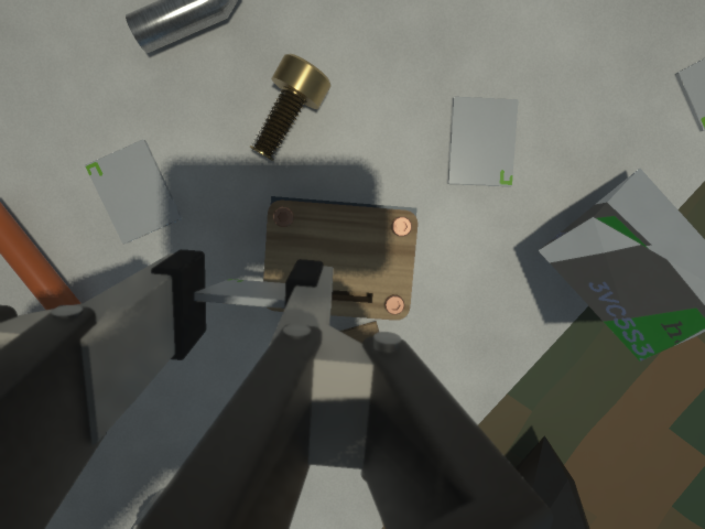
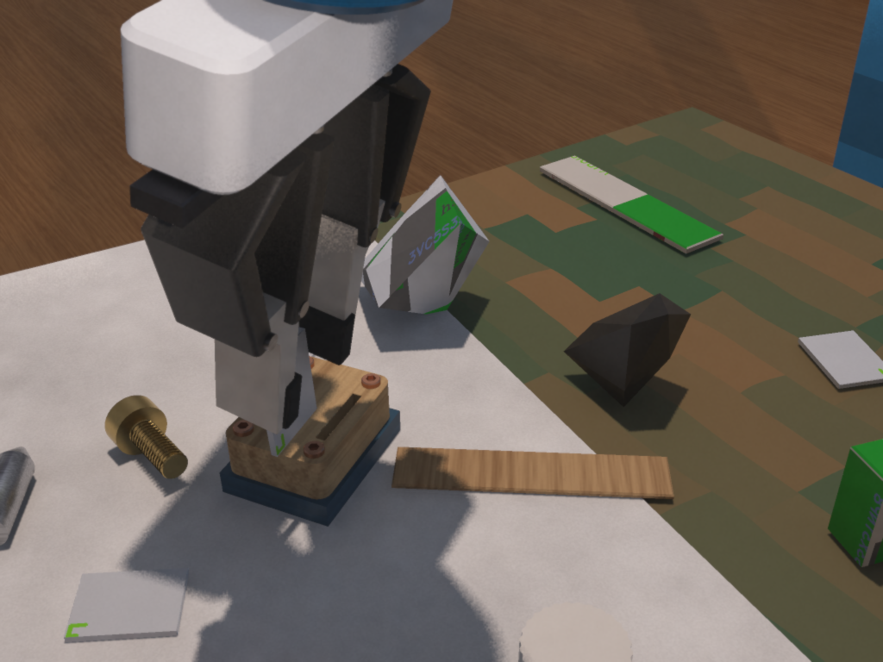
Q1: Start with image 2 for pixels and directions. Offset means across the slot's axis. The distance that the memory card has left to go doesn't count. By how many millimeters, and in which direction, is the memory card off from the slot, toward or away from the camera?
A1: 16 mm toward the camera

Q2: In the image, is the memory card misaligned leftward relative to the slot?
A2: Yes

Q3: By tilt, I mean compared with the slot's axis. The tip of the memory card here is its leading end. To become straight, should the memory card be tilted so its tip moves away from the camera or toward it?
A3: It should be tilted so its tip moves toward the camera.

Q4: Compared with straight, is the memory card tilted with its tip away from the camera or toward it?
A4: It's tilted with its tip away from the camera.

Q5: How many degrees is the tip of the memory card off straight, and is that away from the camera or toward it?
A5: 2°, away from the camera

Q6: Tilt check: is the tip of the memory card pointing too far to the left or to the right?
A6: right
